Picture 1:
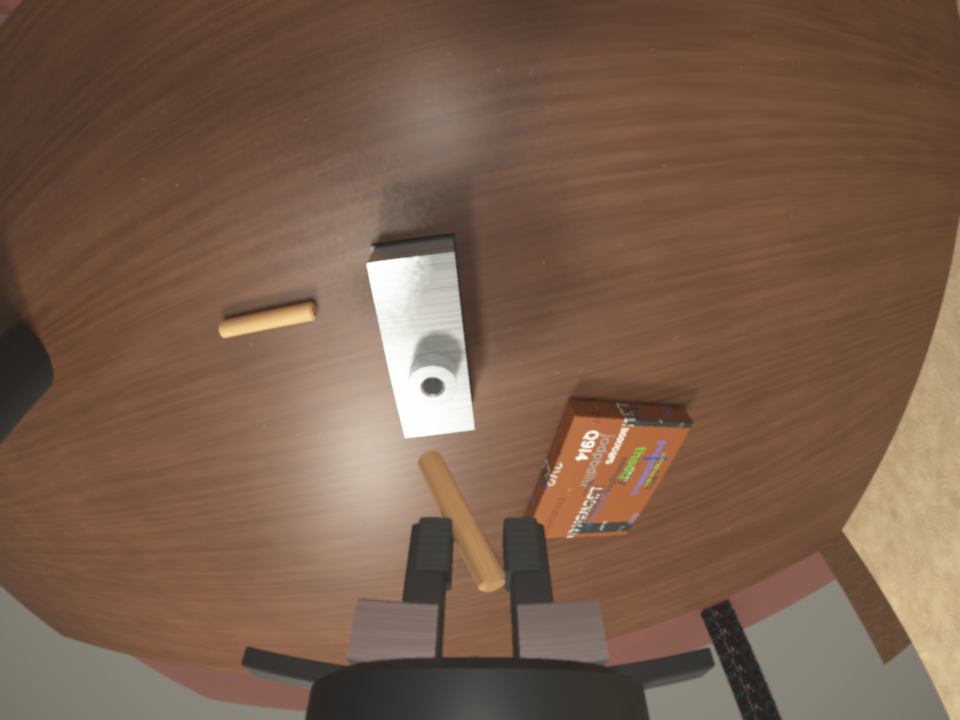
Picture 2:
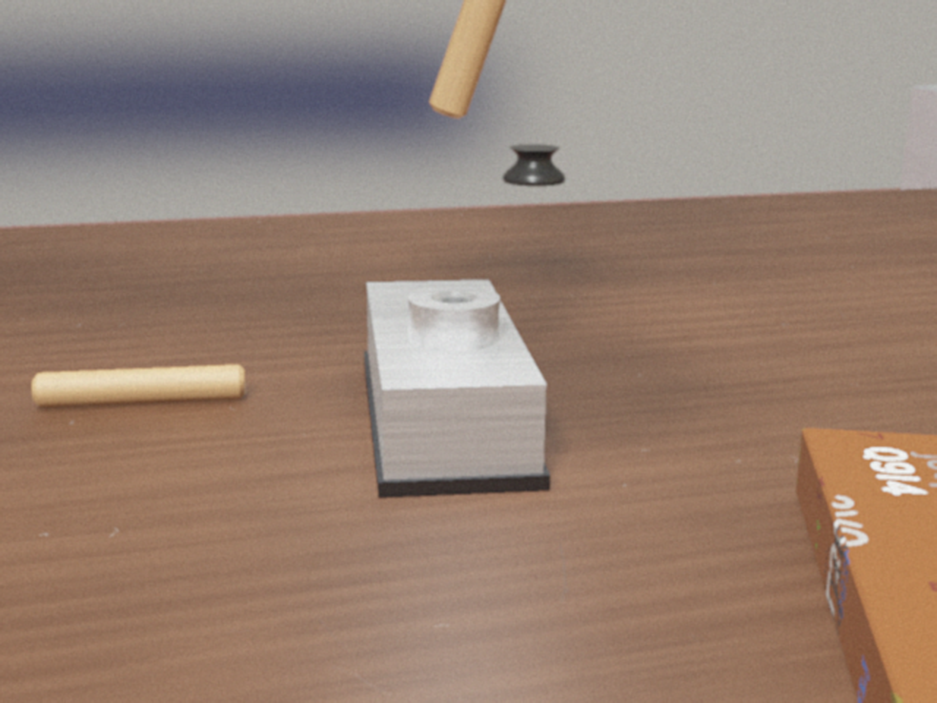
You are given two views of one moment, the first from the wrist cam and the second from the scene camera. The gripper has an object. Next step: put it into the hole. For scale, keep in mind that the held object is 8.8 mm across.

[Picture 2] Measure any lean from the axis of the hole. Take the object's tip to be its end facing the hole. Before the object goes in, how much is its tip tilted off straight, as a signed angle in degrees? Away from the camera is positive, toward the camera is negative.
+3.2°

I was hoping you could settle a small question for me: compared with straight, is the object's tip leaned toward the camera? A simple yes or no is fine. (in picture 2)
No

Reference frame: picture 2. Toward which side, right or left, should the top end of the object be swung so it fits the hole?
left

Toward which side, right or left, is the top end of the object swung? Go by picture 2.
right
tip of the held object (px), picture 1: (428, 457)
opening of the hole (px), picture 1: (432, 387)
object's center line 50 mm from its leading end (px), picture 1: (490, 576)
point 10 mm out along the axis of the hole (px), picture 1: (432, 401)
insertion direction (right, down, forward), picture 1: [-0.10, -0.52, 0.85]
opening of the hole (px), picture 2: (454, 297)
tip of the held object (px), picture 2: (446, 113)
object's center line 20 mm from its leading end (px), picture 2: (476, 27)
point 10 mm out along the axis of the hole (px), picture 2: (454, 256)
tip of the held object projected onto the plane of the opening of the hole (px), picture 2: (446, 297)
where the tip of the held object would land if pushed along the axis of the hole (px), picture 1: (428, 387)

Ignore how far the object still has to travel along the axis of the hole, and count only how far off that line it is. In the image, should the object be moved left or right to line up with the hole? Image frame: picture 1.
Right

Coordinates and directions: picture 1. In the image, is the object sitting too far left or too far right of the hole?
Left

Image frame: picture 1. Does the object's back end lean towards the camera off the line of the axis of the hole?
no

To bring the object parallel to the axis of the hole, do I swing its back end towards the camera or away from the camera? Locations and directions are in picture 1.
towards

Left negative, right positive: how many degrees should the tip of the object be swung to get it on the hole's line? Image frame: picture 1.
19.2°

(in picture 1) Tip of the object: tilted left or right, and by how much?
Left by 19.2°
